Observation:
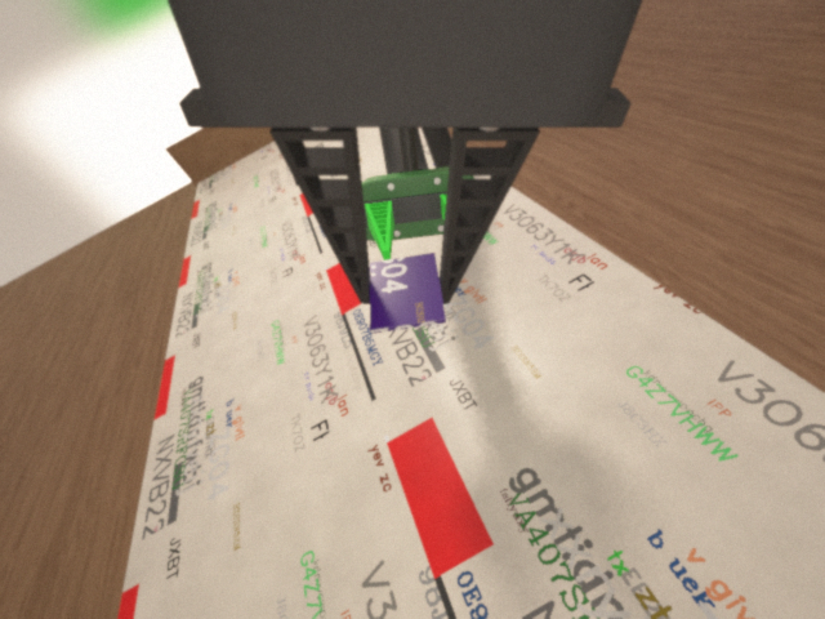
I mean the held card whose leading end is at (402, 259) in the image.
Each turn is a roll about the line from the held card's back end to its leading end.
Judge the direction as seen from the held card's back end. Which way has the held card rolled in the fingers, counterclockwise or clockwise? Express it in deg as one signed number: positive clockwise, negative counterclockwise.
-9
